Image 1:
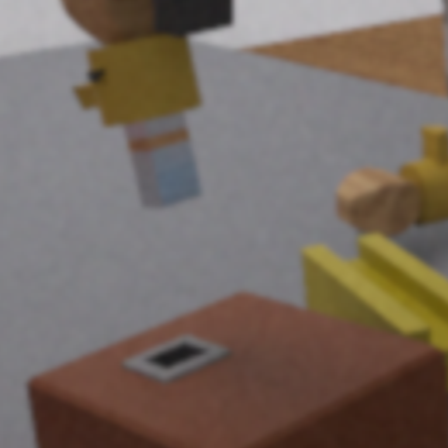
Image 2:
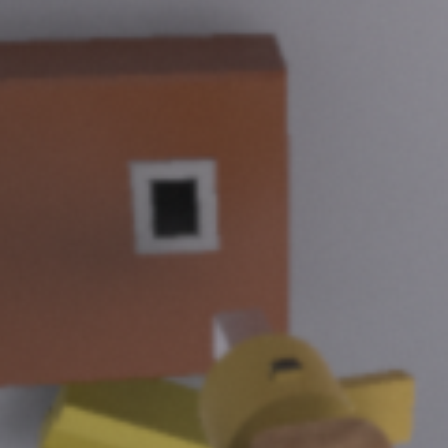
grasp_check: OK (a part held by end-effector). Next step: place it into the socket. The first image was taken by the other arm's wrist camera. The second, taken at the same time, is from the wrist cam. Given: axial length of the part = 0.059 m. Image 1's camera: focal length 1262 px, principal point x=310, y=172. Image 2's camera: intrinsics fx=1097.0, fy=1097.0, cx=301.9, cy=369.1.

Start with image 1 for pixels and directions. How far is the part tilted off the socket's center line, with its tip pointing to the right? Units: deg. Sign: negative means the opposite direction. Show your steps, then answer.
Tip at x=172, y=202
30 mm back along its center line: x=141, y=62
If it were straight, that would be at x=155, y=62
The difference has a component of 14.0 px to the left
At about 4.88 px/mm, that's 14.0 / 4.88 = 2.9 mm
Its tail end leans asin(2.9 / 30) = 6° that way, so its tip points to the right
Final answer: 6

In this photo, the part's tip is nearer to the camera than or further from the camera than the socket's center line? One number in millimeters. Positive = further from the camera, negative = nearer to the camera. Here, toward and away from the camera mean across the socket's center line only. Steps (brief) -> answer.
Image 1: tip at x=172, y=202, socket at x=176, y=355
Image 2: tip at x=237, y=337, socket at x=174, y=208
Let g be the gap along the axis, d the offset away from image 1's camera, and s the offset to the right in image 1
s ≈ 3.2 mm
In image 1 it looks 31.9 mm out along the axis: 0.92 g + 0.38 d = 31.9
In image 2 it looks 9.2 mm across the axis (right is positive): 0.82 d - 0.58 s = 9.2
Solving: g = 29.1 mm, d = 13.5 mm
Final answer: 13.5

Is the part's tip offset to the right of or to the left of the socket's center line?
Right

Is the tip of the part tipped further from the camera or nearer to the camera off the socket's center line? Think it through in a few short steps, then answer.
If it were straight, the part would be seen about 74° from end-on
It's seen about 82° from end-on
Its tail end leans 82 - 74 = 8° further from the camera, so its tip points nearer to the camera
Final answer: Nearer
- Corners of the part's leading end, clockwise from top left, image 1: x=143, y=208, x=180, y=196, x=201, y=195, x=164, y=207
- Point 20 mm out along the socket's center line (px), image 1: x=164, y=264
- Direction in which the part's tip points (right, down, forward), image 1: [0.20, 0.97, 0.14]
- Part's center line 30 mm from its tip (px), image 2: x=286, y=441
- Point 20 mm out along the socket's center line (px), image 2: x=177, y=257
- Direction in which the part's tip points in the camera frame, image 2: [-0.28, -0.51, 0.82]
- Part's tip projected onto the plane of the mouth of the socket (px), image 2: x=227, y=259
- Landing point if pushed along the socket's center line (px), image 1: x=188, y=329
